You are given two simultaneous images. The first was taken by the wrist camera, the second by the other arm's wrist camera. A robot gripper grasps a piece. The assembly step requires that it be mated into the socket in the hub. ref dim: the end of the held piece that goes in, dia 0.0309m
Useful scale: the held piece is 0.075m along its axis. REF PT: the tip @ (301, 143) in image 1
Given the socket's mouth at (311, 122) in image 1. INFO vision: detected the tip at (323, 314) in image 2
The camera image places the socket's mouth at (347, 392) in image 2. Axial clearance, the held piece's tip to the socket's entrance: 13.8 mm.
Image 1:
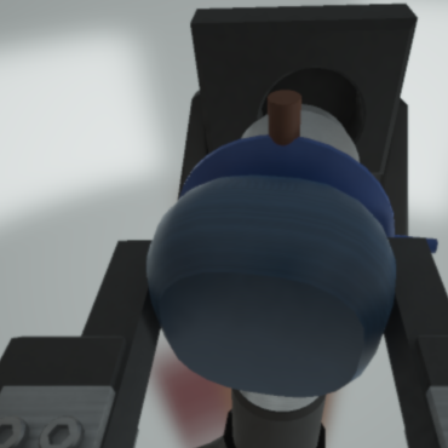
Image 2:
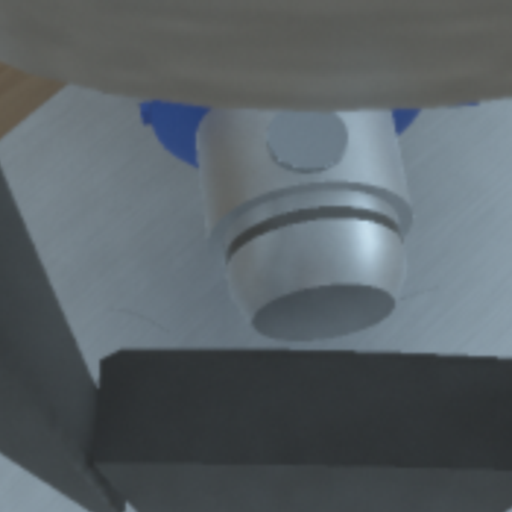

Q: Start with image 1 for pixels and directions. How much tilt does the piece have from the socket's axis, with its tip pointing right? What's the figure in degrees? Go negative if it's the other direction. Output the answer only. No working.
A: +9
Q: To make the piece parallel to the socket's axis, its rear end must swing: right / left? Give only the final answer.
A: Right
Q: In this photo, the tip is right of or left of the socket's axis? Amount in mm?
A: 3.9 mm left
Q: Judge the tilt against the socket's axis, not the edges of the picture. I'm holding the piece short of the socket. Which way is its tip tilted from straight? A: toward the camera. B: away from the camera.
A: B
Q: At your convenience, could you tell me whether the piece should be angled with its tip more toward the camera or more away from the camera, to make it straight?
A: Toward
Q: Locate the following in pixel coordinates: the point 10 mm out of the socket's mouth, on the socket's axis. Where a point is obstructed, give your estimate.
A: (313, 137)
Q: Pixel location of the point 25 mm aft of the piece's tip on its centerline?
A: (291, 189)
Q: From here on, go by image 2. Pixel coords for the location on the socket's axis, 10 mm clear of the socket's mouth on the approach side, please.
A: (347, 335)
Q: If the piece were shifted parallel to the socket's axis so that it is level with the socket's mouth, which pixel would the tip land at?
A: (323, 391)
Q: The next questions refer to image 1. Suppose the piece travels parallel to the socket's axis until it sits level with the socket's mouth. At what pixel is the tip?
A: (299, 122)
